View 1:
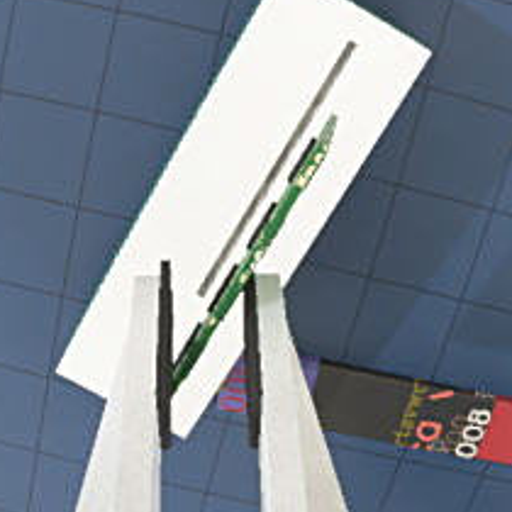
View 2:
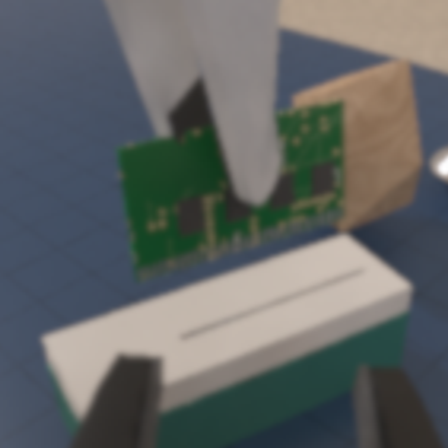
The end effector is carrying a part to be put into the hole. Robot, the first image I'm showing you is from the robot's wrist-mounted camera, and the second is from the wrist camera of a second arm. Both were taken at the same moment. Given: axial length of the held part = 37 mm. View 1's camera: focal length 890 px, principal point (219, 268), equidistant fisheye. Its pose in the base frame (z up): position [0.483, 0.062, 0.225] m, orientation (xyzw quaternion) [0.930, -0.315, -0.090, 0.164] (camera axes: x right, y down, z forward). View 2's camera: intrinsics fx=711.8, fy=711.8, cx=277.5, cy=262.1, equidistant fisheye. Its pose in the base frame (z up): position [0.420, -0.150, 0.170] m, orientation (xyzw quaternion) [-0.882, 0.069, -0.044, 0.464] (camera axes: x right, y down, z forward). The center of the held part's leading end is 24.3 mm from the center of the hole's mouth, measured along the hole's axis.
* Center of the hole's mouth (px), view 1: (273, 174)
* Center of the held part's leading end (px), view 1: (246, 258)
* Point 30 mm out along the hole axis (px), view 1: (272, 215)
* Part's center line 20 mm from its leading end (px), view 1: (230, 289)
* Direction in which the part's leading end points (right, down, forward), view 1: [0.17, -0.29, 0.94]
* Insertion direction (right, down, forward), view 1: [0.06, -0.36, 0.93]
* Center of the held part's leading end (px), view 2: (246, 247)
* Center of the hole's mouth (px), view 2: (279, 301)
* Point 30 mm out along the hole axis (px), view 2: (281, 218)
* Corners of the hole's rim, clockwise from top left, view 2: (180, 335), (362, 267), (367, 271), (183, 339)
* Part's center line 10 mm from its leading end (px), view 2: (244, 215)
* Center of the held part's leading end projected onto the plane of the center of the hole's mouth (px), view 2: (247, 315)
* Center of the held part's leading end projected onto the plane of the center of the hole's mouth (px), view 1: (250, 220)

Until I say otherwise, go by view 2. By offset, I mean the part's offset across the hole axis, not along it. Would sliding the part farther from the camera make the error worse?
No

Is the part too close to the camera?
Yes.

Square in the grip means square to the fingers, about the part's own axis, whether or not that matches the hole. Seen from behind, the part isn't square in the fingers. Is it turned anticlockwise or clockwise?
clockwise

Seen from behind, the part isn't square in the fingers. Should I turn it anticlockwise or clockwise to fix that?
anticlockwise

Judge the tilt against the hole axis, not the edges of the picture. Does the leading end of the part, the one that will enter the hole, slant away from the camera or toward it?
toward

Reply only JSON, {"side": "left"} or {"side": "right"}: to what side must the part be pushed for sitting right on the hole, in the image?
{"side": "right"}

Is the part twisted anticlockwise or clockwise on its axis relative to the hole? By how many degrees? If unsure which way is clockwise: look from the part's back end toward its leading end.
0 degrees

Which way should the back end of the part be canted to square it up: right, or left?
It should be canted right.

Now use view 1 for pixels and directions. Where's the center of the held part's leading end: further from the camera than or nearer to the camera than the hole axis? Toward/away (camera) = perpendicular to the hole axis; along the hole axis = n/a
Further

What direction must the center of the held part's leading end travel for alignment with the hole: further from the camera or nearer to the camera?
Nearer
